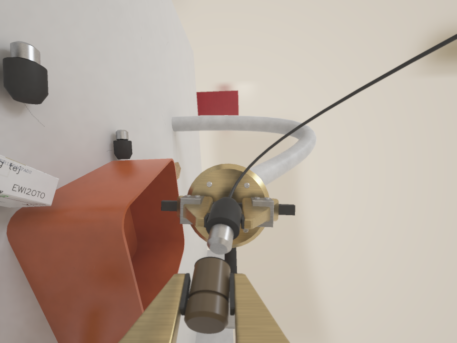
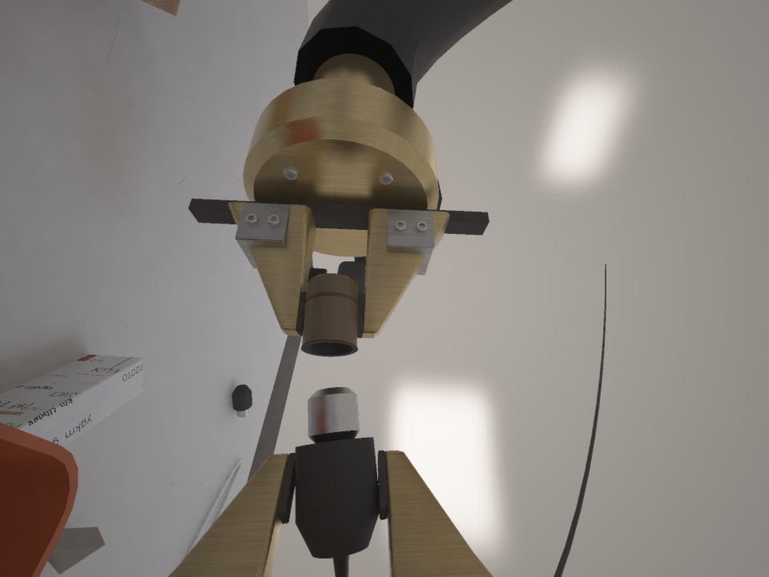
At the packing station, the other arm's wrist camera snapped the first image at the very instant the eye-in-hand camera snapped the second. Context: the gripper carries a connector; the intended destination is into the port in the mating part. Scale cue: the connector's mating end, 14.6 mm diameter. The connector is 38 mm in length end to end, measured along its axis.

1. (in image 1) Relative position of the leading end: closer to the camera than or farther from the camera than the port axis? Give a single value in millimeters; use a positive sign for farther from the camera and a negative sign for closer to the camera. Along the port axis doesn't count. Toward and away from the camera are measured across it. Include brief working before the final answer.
Image 1: leading end at (218, 248), port at (212, 268)
Image 2: leading end at (332, 390), port at (329, 349)
Let g be the gap along the axis, d the offset away from image 1's camera, and s the offset to the right in image 1
s ≈ 2.1 mm
In image 1 it looks 10.0 mm out along the axis: 0.85 g - 0.53 d + 0.01 s = 10.0
In image 2 it looks 12.1 mm out along the axis: 0.96 g - 0.27 d - 0.06 s = 12.1
Solving: g = 13.6 mm, d = 2.9 mm
Final answer: 2.9
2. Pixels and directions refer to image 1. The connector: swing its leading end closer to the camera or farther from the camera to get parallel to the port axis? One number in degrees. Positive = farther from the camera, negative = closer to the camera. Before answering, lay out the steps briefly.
Leading end at (218, 248)
30 mm back along its center line: (226, 212)
If it were straight, that would be at (222, 211)
The difference has a component of 0.4 px closer to the camera
At about 1.07 px/mm, that's 0.4 / 1.07 = 0.4 mm
Its tail end leans asin(0.4 / 30) = 1° that way, so its leading end points farther from the camera
Final answer: -1
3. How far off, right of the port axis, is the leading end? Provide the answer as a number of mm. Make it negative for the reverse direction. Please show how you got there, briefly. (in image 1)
Leading end at (218, 248), port at (212, 268)
Gap along the axis ≈ 13.6 mm
Pushed straight in, it lands at (216, 272)
Its miss has a component of 4.1 px right
Scale that way ≈ 1.99 px/mm
Offset = 4.1 / 1.99 = 2.1 mm
Final answer: 2.1
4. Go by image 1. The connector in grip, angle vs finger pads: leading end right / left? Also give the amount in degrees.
left, 5°
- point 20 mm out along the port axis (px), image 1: (216, 235)
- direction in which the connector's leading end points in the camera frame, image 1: [-0.14, 0.52, -0.84]
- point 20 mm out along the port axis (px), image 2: (326, 415)
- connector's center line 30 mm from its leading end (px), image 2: (338, 510)
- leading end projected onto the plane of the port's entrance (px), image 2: (334, 346)
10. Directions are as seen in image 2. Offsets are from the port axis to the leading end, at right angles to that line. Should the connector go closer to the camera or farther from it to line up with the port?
Farther
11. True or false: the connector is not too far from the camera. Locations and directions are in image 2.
True
